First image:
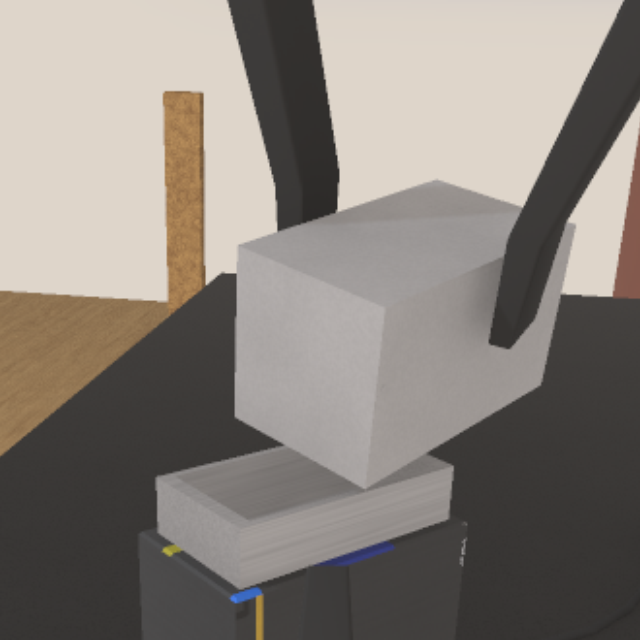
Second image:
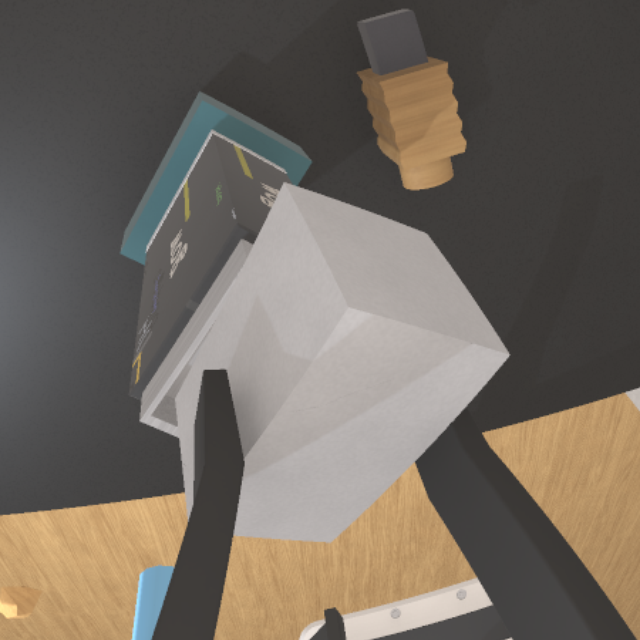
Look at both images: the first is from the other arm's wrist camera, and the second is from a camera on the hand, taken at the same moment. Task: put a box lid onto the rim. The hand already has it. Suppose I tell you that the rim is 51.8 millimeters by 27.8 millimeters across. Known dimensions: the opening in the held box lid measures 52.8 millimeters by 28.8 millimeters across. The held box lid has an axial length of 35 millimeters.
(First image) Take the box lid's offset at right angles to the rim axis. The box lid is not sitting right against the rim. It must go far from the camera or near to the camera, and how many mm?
Near to the camera, by 15.4 mm.
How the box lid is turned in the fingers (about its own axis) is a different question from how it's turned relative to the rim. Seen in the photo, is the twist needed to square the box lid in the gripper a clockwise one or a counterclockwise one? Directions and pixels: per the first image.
It's a counterclockwise twist.
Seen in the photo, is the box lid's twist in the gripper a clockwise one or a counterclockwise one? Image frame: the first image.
It's a clockwise twist.
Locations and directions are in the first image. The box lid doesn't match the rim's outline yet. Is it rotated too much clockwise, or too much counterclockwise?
It's rotated too much counterclockwise.
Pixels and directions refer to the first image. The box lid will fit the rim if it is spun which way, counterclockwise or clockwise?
clockwise
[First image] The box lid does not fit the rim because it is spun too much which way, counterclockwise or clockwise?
counterclockwise
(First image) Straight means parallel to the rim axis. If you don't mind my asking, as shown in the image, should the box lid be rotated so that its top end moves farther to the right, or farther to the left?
Its top end should move 2° farther to the left.
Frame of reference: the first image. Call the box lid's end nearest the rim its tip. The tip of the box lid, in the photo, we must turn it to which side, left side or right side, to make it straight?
right
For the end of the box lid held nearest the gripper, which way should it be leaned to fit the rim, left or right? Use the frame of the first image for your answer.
left
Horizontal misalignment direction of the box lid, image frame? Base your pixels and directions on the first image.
right
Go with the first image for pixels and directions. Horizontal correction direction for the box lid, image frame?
left
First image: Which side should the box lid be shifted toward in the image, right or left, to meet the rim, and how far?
Left, 16.1 mm
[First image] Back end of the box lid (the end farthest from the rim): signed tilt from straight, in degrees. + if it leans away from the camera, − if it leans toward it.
-11°
